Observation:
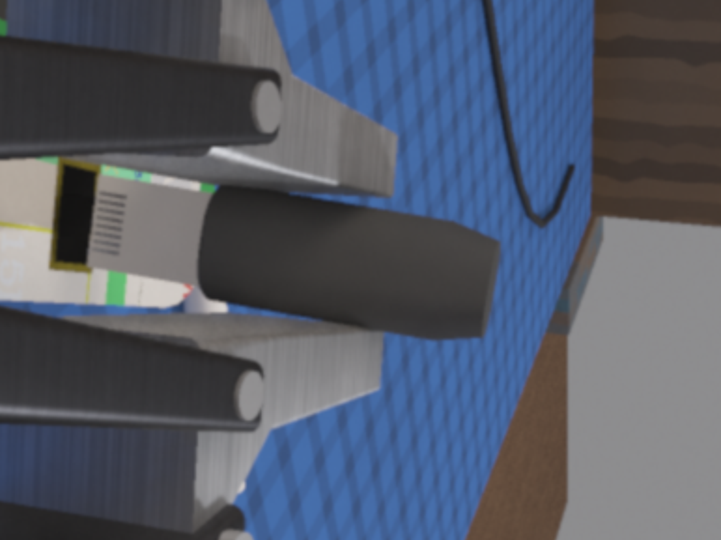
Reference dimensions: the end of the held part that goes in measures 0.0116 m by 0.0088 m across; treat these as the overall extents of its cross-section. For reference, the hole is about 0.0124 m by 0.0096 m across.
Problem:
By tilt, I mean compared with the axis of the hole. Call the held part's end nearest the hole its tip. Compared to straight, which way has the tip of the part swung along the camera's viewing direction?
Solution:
Toward the camera
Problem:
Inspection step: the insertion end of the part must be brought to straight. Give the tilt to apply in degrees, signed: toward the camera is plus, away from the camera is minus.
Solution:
-9.4°
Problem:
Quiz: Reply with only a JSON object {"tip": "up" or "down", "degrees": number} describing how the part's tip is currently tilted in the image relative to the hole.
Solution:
{"tip": "up", "degrees": 4.0}
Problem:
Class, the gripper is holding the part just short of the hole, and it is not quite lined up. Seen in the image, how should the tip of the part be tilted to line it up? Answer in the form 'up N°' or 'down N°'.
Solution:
down 4.0°
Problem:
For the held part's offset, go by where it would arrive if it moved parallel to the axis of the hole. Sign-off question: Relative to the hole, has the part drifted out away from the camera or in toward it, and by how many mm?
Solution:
In toward the camera, 1.2 mm
